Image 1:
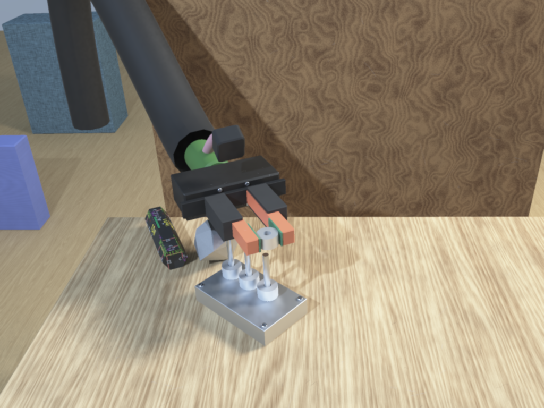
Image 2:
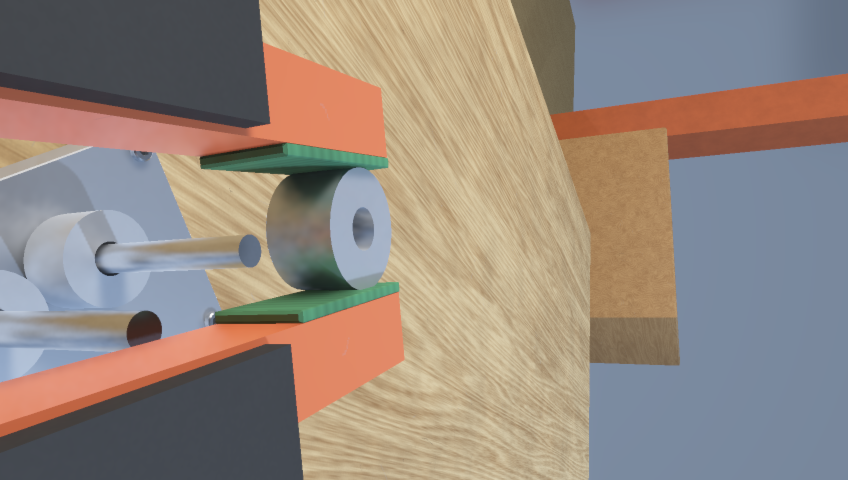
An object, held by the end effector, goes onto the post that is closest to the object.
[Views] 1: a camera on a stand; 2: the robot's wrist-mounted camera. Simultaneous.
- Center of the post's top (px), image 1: (265, 254)
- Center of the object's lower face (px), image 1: (268, 243)
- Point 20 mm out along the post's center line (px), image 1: (264, 238)
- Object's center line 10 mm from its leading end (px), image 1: (267, 236)
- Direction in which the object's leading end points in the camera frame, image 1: [0.06, 0.86, 0.51]
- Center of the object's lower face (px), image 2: (302, 231)
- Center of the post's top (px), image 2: (250, 251)
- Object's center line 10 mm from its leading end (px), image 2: (347, 229)
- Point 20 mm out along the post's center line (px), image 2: (333, 246)
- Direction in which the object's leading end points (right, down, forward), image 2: [-0.92, 0.03, 0.40]
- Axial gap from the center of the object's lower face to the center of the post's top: 12.9 mm
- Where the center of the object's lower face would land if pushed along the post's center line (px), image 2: (250, 235)
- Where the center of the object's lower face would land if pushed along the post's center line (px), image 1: (268, 254)

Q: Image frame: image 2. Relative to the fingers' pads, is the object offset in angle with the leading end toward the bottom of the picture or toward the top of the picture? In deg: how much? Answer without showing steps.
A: Up, 2.1°

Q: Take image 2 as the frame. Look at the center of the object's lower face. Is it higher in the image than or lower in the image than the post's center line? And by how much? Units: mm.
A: Higher, 3.2 mm

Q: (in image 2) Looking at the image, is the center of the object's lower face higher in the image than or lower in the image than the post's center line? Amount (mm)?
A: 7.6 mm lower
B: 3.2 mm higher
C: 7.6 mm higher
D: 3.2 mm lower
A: B

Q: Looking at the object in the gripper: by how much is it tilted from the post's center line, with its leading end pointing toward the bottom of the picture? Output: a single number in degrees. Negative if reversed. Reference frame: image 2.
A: -1.3

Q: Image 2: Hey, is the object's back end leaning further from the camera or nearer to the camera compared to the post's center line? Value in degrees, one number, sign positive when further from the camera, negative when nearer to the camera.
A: +0.1

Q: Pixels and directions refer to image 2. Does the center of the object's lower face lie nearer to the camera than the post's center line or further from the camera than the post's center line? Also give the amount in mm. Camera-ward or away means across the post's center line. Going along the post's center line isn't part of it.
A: Further, 0.4 mm
